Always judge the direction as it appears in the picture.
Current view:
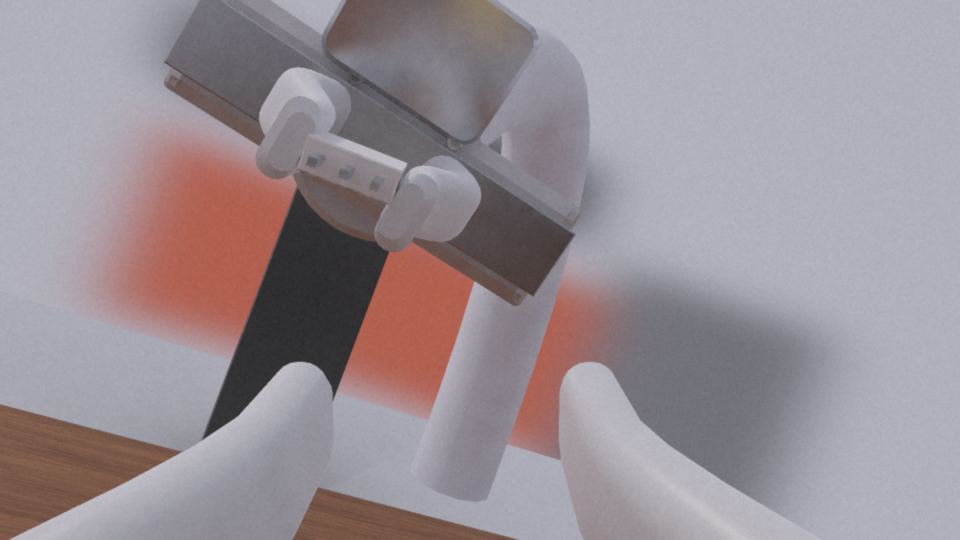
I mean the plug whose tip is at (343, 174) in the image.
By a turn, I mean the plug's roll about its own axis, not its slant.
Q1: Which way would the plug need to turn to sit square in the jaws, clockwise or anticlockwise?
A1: clockwise
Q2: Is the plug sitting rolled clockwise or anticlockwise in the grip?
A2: anticlockwise
